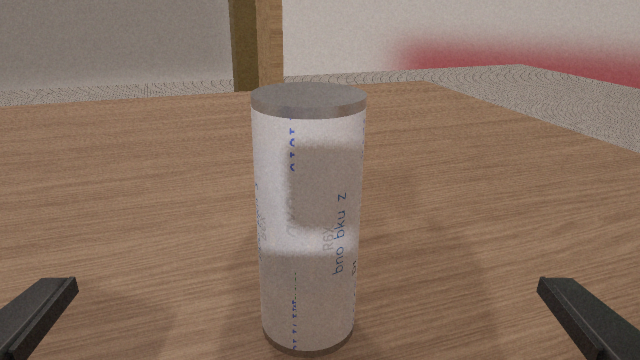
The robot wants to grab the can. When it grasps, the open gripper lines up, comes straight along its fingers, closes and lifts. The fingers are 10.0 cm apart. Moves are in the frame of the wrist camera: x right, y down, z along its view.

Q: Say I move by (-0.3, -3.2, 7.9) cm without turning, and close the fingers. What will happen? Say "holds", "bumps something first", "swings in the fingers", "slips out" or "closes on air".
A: closes on air

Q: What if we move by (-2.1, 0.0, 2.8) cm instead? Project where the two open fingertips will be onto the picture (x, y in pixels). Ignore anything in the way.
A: (60, 259) and (415, 259)

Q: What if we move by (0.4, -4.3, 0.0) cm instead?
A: (94, 85) and (553, 89)

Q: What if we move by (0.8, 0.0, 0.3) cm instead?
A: (122, 280) and (567, 280)

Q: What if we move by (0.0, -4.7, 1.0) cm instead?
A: (100, 77) and (517, 81)

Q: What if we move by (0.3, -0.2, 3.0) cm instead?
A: (146, 251) and (495, 252)

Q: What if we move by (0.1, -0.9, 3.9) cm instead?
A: (152, 223) and (477, 224)

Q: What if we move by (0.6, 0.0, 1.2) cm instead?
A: (132, 271) and (539, 271)
